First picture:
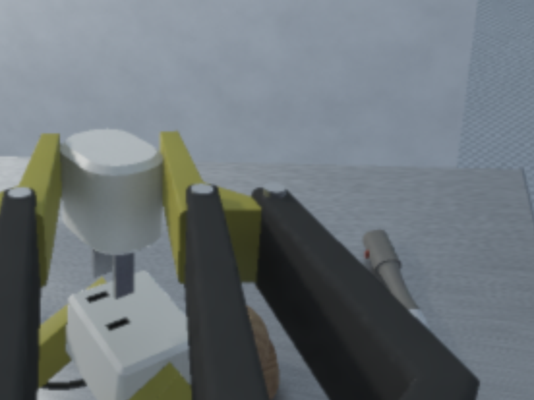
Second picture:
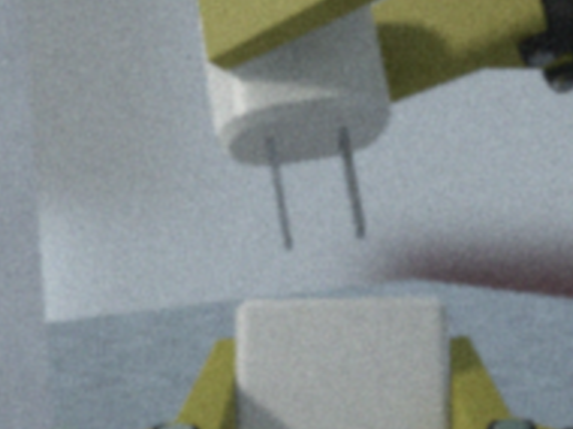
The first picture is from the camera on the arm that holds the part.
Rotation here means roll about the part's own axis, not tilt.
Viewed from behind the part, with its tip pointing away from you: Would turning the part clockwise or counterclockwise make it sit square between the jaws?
Clockwise

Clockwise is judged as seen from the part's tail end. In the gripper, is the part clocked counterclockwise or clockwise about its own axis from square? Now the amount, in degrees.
Counterclockwise, 30°

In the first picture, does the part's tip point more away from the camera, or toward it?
Away
